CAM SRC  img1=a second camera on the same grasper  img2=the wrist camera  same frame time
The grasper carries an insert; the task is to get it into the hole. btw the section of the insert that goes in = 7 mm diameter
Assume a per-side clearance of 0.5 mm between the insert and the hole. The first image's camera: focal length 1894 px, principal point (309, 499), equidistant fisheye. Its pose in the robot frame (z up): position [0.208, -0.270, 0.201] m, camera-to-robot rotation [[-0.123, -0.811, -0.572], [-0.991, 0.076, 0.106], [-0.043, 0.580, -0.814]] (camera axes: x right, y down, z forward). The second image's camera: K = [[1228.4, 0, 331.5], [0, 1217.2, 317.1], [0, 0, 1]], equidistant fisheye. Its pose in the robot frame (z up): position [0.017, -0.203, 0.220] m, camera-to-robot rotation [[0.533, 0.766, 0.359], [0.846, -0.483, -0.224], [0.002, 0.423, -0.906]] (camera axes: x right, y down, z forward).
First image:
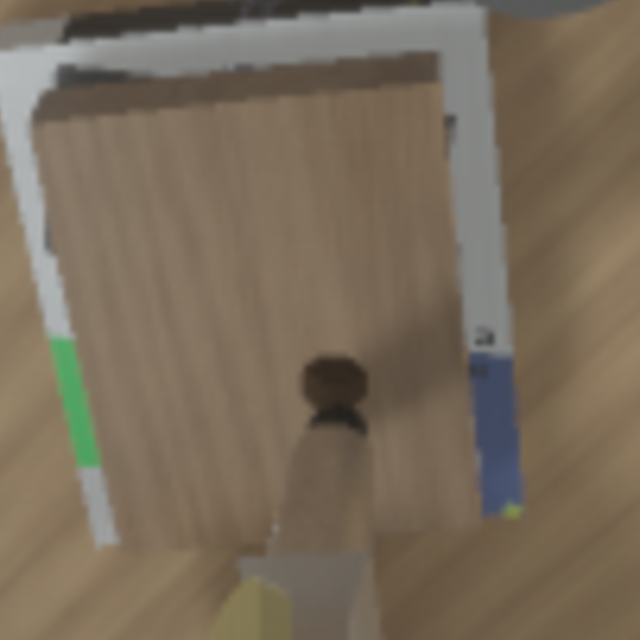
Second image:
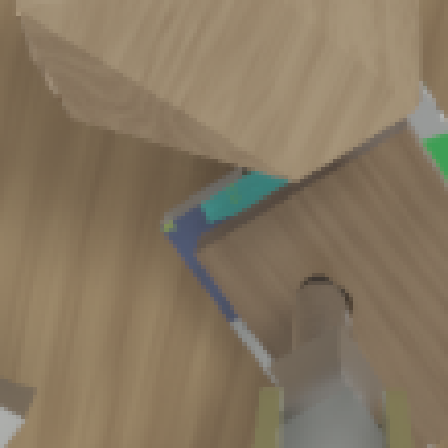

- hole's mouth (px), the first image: (334, 383)
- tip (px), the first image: (338, 429)
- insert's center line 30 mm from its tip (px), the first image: (315, 589)
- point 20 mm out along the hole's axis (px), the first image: (328, 485)
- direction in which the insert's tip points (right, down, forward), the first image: [0.09, -0.57, 0.82]
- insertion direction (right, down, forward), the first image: [0.04, -0.58, 0.81]
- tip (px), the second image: (317, 292)
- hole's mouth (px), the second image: (331, 305)
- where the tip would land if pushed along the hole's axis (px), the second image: (317, 286)
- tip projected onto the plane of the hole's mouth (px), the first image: (339, 416)
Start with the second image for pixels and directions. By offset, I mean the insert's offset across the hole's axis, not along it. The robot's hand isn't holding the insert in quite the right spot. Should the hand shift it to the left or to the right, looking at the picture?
It should shift it to the right.
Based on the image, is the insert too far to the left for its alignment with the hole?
Yes
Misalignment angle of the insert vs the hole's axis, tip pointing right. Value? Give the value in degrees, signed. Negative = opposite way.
-3
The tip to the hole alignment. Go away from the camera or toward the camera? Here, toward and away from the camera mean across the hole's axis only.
away
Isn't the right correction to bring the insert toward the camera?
No
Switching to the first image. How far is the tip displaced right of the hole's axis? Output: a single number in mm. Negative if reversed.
1
